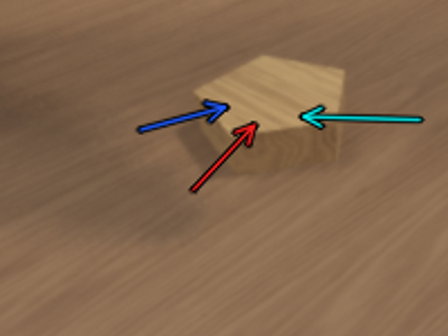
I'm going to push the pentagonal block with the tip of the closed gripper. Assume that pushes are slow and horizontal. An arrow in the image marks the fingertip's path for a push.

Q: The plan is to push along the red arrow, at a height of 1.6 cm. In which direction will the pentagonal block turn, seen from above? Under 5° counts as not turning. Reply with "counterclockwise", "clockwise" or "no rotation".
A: no rotation
